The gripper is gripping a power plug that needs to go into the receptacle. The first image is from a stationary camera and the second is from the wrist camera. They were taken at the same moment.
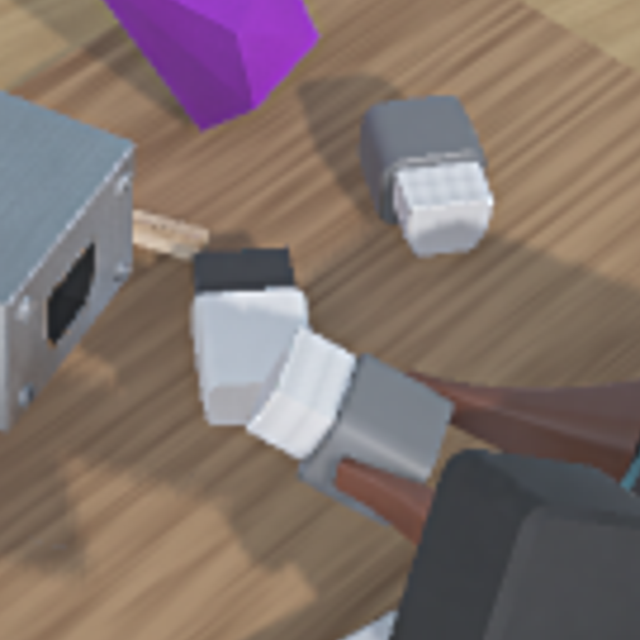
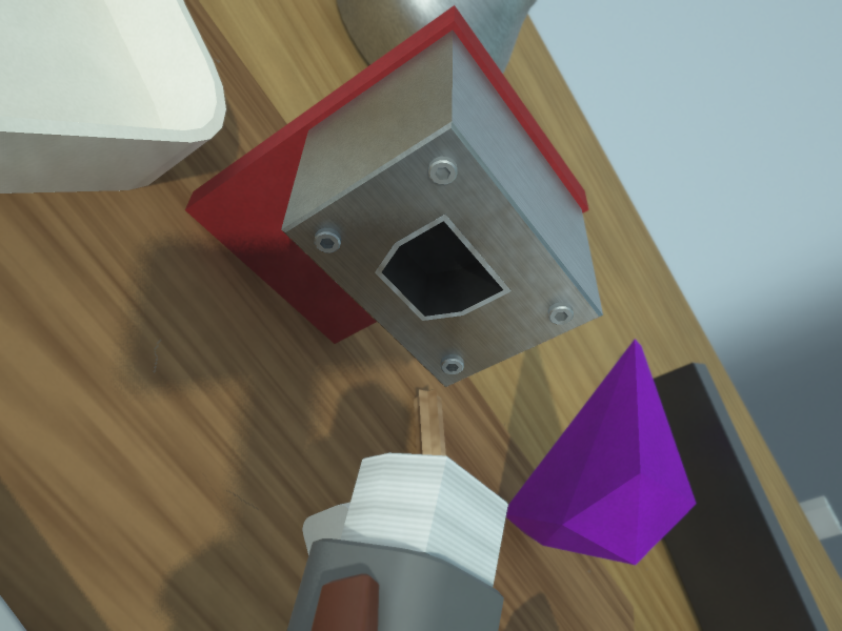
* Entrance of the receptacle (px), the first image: [70, 297]
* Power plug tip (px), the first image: [270, 382]
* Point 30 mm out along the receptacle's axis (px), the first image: [216, 358]
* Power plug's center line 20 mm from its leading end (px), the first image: [369, 436]
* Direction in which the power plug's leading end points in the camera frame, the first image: [-0.88, -0.48, 0.00]
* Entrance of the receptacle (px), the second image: [438, 276]
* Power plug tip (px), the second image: [431, 476]
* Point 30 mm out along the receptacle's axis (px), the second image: [434, 412]
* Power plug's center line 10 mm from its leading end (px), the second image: [414, 553]
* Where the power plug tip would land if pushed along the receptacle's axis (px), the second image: [437, 276]
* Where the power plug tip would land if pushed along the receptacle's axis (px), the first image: [70, 298]
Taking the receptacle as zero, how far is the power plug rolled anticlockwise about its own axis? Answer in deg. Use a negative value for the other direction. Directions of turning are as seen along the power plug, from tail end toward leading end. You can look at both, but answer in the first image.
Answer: -8.3
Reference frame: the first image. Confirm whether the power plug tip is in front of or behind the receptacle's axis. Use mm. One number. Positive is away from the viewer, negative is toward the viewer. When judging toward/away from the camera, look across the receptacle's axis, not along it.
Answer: 0.2
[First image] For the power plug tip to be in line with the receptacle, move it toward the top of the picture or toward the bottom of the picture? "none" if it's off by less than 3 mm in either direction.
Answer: none
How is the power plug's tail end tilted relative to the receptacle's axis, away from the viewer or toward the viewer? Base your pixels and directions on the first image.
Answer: Away
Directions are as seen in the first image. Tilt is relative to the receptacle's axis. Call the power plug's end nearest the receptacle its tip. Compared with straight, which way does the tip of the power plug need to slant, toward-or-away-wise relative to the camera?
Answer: Away from the camera
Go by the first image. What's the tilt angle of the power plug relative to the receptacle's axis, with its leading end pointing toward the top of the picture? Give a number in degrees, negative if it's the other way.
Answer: 6.2
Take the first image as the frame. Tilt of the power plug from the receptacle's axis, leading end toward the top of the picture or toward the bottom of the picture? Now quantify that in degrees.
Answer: 6.2° up
